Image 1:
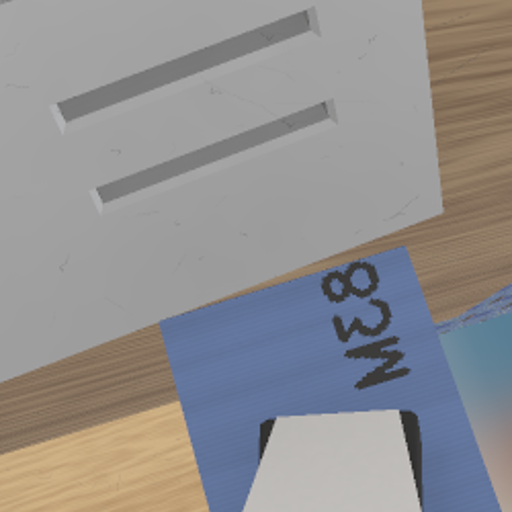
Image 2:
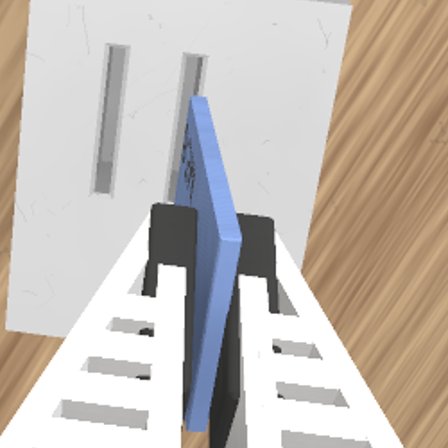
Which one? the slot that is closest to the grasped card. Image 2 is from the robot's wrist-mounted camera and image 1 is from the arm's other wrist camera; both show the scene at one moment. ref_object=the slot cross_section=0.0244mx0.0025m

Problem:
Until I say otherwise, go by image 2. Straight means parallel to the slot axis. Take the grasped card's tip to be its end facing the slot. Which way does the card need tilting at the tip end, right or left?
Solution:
Right
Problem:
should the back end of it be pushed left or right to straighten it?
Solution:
left
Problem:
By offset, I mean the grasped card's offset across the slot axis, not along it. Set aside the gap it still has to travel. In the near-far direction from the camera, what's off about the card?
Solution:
It's too near the camera.
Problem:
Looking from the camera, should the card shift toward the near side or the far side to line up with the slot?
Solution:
Far side
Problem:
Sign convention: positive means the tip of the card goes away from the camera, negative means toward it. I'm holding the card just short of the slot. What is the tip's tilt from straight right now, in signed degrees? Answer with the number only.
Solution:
-5
